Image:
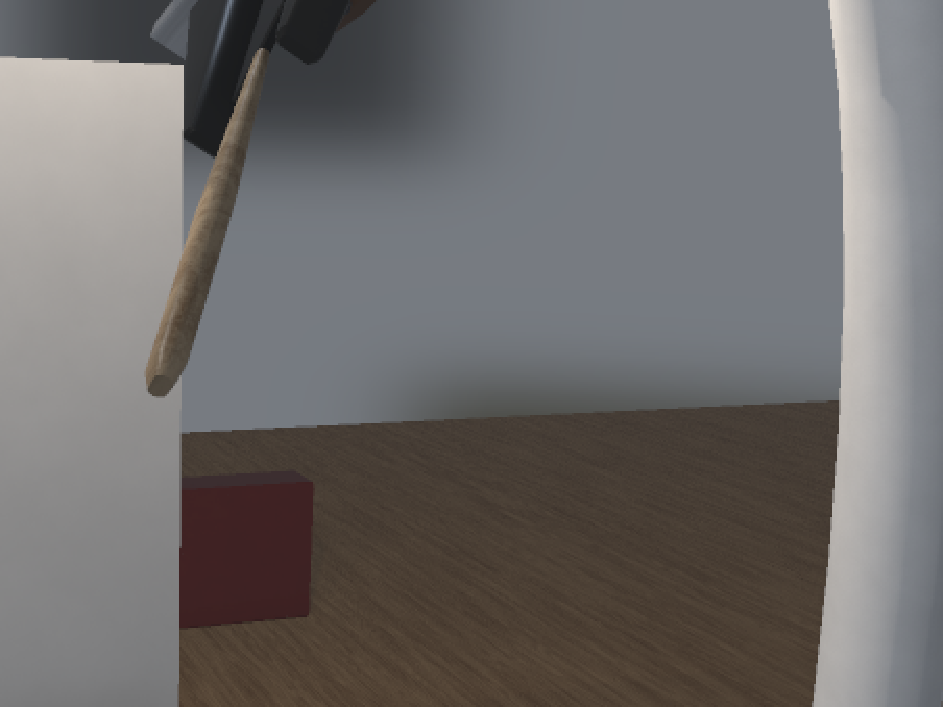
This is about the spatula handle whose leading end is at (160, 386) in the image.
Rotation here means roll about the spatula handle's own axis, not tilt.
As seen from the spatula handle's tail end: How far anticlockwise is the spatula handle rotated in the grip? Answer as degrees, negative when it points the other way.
-12.9
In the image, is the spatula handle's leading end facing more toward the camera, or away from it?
toward
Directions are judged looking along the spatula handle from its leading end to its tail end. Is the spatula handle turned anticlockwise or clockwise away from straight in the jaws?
anticlockwise
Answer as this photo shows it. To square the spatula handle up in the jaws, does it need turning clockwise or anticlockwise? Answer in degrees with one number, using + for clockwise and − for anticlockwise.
12.9
